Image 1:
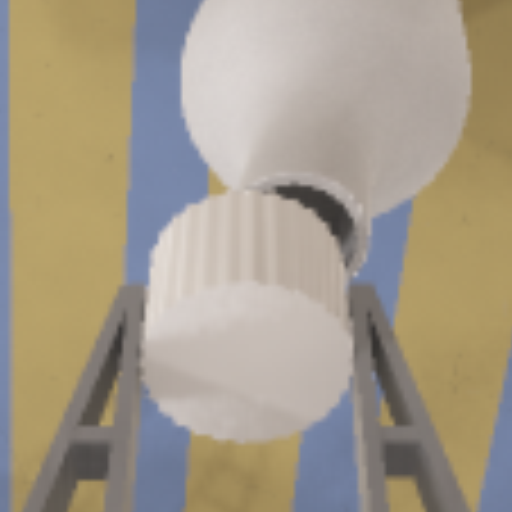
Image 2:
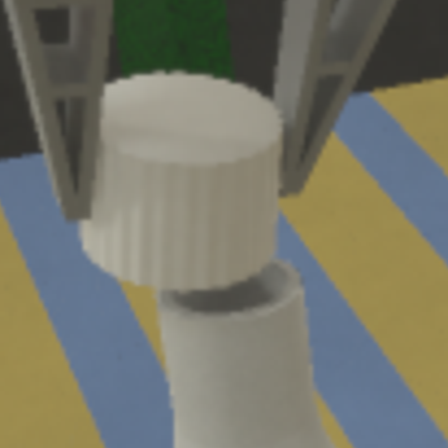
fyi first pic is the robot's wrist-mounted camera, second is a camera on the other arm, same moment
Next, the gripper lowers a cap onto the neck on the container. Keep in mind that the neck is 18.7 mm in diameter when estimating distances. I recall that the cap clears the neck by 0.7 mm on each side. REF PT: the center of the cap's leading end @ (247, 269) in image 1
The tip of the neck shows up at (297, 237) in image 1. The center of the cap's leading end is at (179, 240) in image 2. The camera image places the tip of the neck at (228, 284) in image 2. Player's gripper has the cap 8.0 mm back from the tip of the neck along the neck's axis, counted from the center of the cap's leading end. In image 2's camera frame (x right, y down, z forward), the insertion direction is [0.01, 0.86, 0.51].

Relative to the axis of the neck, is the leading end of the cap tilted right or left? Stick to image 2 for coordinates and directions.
Left
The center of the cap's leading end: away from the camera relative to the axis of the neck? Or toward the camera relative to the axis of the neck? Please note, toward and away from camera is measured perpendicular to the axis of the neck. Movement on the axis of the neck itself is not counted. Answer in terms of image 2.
Toward
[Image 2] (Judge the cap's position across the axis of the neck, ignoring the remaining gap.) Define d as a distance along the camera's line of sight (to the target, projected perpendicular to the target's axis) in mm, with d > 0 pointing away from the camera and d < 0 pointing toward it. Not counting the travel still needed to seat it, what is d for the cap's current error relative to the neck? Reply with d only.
-1.9
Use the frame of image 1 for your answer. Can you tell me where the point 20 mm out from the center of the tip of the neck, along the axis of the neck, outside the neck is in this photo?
(283, 323)
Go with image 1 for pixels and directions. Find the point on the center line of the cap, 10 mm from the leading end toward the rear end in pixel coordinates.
(247, 323)
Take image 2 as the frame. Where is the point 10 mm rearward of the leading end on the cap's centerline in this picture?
(182, 169)
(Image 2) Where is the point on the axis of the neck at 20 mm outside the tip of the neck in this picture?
(209, 140)
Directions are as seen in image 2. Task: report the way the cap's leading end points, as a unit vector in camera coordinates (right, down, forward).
[-0.16, 0.82, 0.54]
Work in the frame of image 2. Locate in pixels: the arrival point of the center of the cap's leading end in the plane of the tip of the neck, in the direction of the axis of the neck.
(188, 296)
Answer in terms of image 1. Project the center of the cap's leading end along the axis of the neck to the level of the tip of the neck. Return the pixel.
(255, 238)
